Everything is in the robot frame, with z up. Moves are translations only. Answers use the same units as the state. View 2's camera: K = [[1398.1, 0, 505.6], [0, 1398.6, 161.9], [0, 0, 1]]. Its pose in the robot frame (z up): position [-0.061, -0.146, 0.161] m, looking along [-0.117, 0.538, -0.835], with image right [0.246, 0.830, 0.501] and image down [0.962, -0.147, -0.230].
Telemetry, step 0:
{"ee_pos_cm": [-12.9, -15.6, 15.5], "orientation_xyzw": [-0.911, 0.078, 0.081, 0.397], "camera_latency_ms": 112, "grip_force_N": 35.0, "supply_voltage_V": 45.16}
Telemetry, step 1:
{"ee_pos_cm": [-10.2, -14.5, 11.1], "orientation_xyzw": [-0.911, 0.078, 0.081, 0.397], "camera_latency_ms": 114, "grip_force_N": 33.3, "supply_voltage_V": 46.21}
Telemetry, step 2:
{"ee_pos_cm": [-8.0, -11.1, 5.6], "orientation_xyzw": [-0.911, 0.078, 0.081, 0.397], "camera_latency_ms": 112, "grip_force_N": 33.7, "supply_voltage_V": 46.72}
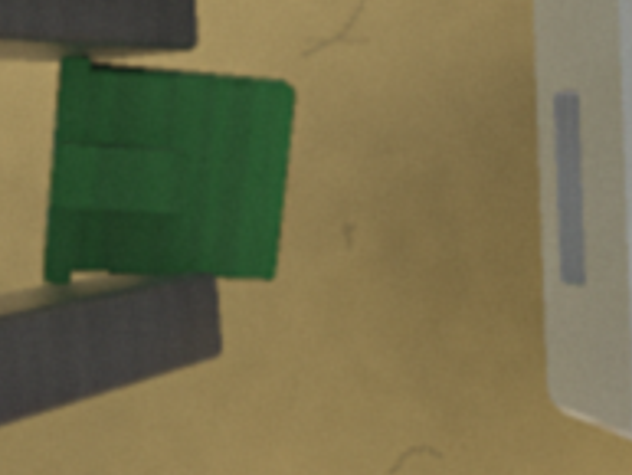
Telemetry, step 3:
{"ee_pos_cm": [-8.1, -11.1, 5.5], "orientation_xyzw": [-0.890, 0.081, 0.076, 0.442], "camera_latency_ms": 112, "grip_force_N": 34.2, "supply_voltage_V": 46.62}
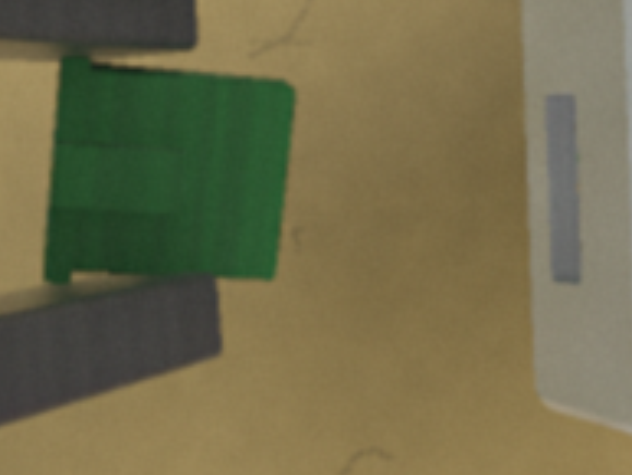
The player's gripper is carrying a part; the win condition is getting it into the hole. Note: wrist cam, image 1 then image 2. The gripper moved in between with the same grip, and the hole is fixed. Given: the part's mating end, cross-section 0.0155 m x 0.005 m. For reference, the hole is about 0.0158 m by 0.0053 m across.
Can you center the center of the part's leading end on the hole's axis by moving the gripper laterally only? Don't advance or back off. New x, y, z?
[-7.8, -11.2, 6.0]
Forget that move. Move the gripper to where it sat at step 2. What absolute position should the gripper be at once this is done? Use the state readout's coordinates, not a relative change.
[-8.0, -11.1, 5.6]
